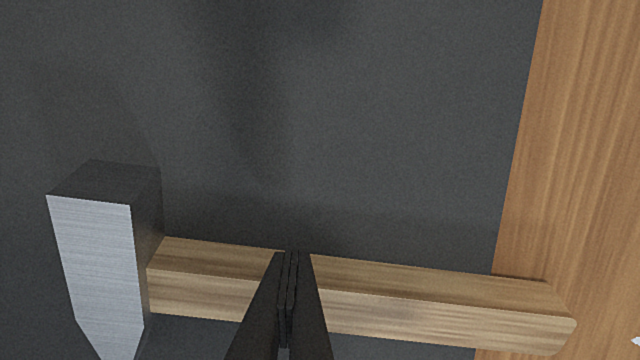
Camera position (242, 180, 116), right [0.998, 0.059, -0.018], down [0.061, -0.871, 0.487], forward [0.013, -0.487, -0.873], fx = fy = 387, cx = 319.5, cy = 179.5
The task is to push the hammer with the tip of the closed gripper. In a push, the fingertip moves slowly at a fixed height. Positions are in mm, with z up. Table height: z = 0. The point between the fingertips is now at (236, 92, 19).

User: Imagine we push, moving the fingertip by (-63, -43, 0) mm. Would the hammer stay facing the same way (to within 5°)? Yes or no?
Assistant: No

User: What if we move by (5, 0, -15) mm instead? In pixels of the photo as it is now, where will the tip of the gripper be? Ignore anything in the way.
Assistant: (309, 240)

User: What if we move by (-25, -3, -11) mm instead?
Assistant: (224, 249)

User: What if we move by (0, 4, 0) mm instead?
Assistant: (293, 258)
